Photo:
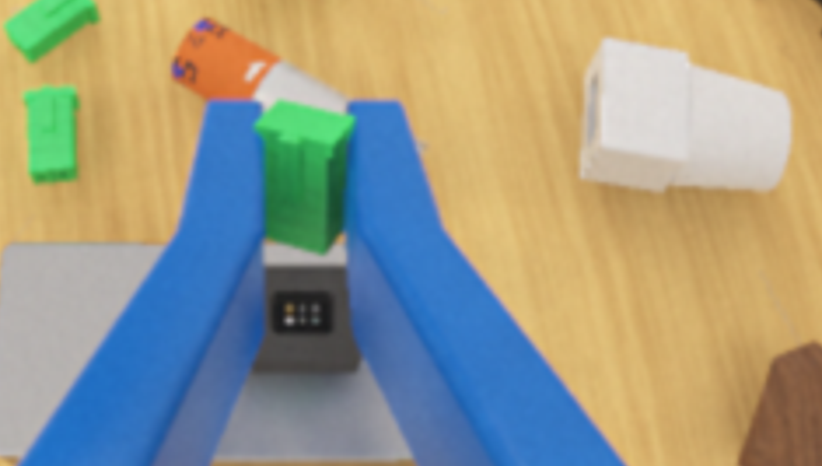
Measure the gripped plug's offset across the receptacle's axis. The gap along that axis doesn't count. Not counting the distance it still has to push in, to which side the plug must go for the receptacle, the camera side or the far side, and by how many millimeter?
To the camera side, 1.8 mm.
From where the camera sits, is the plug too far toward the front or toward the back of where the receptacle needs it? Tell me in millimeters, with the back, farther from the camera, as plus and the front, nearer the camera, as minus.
+1.8 mm
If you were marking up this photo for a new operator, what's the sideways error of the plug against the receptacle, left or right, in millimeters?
Left, 0.8 mm
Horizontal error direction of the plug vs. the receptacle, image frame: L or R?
L
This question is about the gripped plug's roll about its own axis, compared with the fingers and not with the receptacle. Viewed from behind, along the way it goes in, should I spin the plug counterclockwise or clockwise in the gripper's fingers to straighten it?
counterclockwise
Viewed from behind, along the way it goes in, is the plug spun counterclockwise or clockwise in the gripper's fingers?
clockwise
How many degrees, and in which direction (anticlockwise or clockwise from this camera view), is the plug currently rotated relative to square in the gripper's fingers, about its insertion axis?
26.5°, clockwise
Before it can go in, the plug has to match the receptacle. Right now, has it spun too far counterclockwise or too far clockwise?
clockwise
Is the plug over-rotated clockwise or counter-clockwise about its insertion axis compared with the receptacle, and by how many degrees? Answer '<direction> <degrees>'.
clockwise 26.3
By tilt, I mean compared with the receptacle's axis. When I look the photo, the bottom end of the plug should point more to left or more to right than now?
left
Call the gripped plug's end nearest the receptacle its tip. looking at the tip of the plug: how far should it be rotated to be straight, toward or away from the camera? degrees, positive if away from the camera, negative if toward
+31.9°
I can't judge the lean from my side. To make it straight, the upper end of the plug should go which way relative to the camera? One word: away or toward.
toward
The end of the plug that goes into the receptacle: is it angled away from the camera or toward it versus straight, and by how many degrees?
Toward the camera, 31.9°
